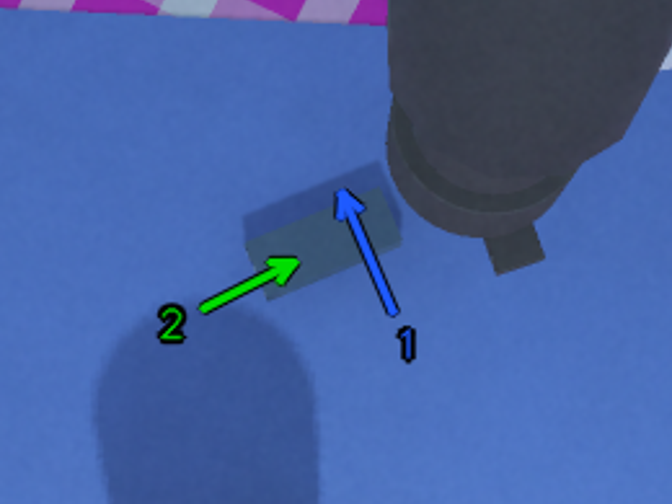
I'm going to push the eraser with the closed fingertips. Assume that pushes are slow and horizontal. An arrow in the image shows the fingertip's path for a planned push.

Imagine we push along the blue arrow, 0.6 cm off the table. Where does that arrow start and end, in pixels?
From (393, 312) to (342, 193)

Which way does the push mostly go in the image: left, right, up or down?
up

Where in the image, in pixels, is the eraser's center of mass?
(323, 244)

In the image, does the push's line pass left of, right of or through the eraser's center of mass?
Right of it

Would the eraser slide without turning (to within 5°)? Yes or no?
No
